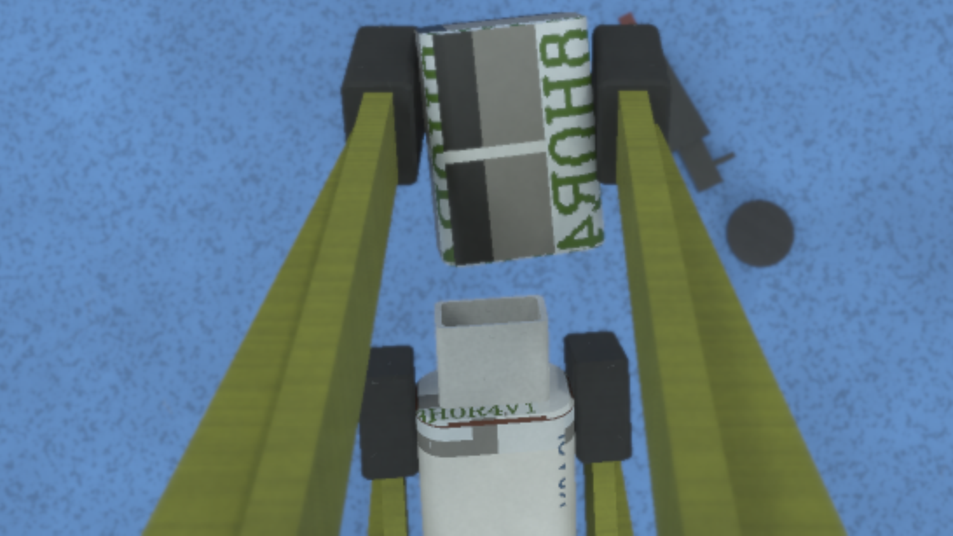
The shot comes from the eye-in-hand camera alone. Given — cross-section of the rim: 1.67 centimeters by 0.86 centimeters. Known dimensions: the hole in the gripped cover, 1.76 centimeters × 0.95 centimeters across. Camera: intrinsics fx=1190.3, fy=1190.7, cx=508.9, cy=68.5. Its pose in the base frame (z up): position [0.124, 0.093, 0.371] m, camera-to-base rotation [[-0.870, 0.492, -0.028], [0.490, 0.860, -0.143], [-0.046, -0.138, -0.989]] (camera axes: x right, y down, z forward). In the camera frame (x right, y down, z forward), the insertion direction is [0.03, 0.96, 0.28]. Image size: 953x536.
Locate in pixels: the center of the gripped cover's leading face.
(520, 245)
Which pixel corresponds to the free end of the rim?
(490, 311)
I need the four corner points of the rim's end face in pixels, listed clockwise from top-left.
(434, 301), (542, 294), (549, 321), (435, 329)
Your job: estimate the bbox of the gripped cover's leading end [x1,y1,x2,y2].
[437, 225, 604, 267]
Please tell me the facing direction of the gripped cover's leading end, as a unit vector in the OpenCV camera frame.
[0.09, 0.99, 0.13]
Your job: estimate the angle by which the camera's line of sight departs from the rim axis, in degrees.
62°
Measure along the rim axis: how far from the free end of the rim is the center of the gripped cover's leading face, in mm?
20.9 mm
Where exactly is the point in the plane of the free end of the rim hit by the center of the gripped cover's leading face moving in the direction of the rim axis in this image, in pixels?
(524, 391)
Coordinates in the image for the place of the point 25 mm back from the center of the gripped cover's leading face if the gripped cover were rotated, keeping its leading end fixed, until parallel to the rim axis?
(514, 55)
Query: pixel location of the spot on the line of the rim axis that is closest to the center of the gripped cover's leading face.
(485, 181)
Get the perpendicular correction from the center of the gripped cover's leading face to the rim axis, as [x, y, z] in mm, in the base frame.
[0.6, -10.7, -20.1]
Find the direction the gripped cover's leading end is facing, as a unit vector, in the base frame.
[0.40, 0.87, -0.27]
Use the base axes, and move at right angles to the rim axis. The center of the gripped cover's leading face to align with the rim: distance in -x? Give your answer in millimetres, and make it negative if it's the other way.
-0.6
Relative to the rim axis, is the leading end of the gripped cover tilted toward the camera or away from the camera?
toward
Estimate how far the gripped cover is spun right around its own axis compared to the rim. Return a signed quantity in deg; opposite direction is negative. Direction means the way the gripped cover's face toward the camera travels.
5
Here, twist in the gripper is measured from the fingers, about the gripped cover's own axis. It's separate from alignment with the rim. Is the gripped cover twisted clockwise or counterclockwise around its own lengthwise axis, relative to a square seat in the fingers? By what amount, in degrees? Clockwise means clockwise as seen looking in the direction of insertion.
counterclockwise, 10°
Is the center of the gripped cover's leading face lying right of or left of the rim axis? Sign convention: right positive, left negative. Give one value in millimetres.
4.4
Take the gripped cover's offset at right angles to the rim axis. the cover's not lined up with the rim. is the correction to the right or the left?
to the left
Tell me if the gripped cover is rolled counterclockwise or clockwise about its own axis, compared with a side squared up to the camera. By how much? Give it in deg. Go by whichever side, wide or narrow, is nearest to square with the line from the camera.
counterclockwise, 8°
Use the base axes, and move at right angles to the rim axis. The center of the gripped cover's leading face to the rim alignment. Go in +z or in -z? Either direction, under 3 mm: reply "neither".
-z
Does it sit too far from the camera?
No.
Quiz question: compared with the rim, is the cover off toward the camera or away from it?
Toward it
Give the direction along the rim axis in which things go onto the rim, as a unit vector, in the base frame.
[0.44, 0.80, -0.41]
